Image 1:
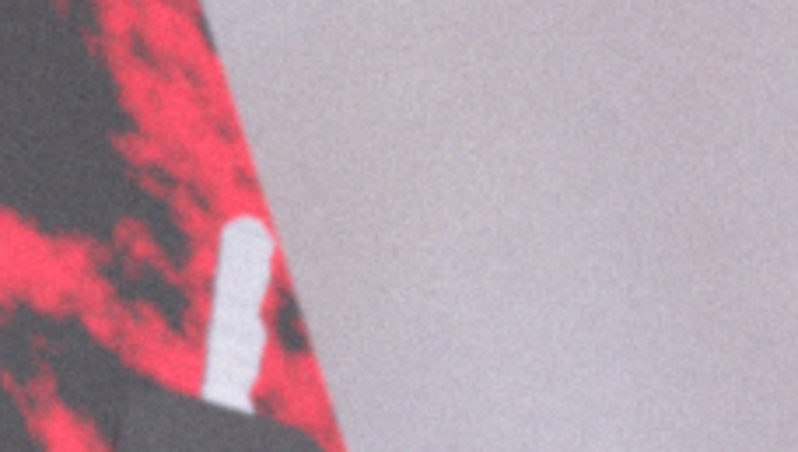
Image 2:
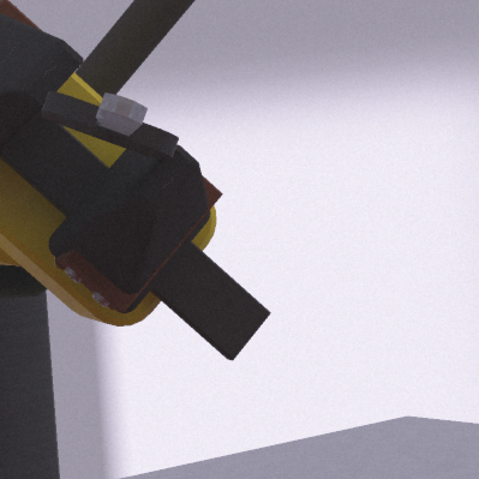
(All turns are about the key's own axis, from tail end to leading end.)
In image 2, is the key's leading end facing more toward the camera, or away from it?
toward

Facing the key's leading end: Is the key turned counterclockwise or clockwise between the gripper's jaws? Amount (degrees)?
counterclockwise, 21.8 deg

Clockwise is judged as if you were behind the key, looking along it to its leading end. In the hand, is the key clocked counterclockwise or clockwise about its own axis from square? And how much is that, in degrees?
clockwise, 21.8 deg

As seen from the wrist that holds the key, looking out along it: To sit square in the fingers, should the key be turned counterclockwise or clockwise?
counterclockwise
